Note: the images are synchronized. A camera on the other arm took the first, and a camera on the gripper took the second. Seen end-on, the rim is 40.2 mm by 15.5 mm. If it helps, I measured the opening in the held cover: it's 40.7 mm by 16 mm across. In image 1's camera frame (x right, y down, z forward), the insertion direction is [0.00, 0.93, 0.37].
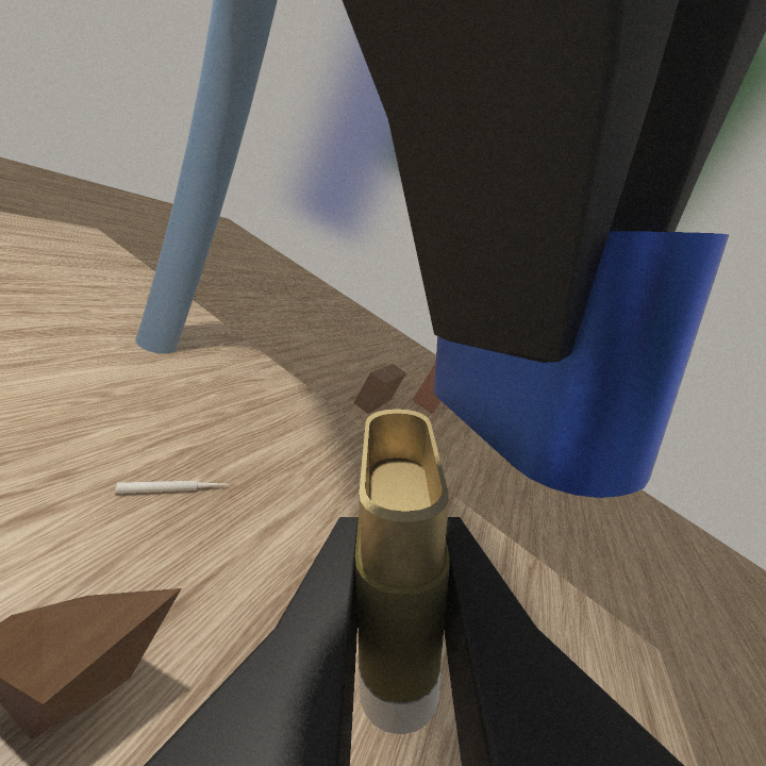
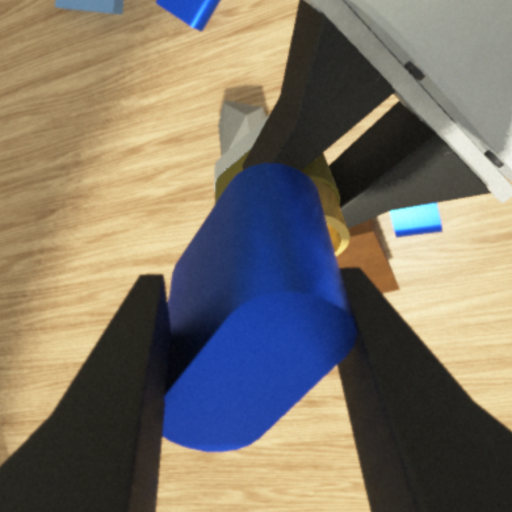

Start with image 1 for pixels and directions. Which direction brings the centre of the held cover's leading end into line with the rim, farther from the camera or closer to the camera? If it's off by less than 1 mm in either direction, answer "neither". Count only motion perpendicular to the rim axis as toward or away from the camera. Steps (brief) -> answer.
Image 1: leading end at [517, 420], rim at [400, 451]
Image 2: leading end at [241, 240], rim at [281, 265]
Let g be the gap along the axis, d the offset away from image 1's camera, and s the offset to the right in image 1
s ≈ 21.7 mm
In image 1 it looks 6.2 mm out along the axis: 0.85 g + 0.53 d - 0.09 s = 6.2
In image 2 it looks -7.8 mm across the axis (right is positive): -0.92 d - 0.39 s = -7.8
Solving: g = 10.0 mm, d = -0.7 mm
Answer: neither
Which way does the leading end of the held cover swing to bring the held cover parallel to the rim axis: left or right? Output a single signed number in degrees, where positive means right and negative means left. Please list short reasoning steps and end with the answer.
Leading end at [517, 420]
10 mm back along its center line: [526, 369]
If it were straight, that would be at [525, 369]
The difference has a component of 0.9 px right
At about 6.11 px/mm, that's 0.9 / 6.11 = 0.1 mm
Its rear end leans asin(0.1 / 10) = 1° that way, so its leading end points left
Answer: +1
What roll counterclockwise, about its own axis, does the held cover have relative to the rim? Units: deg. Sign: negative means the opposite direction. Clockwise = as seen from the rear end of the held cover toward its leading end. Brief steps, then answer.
Across its leading end, its midline runs from [468, 427] to [563, 415]
Matched to the rim, that would run from [462, 420] to [572, 421]
So it's rolled about 17° counterclockwise
Answer: +17
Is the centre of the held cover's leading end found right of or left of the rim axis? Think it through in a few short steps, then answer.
Leading end at [517, 420], rim at [400, 451]
Gap along the axis ≈ 9.9 mm
Pushed straight on, it lands at [510, 466]
Its miss has a component of 111.2 px right
Scale that way ≈ 5.12 px/mm
Offset = 111.2 / 5.12 = 21.7 mm
Answer: Right
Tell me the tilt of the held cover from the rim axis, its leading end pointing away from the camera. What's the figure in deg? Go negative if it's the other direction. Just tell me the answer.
-1
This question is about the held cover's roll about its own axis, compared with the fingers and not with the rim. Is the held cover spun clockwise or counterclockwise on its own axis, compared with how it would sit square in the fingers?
Clockwise
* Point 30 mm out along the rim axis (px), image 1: [403, 305]
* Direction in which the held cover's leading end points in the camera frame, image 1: [-0.02, 0.94, 0.35]
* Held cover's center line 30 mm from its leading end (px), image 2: [246, 374]
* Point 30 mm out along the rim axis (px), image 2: [300, 380]
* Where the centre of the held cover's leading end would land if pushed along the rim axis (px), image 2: [239, 210]
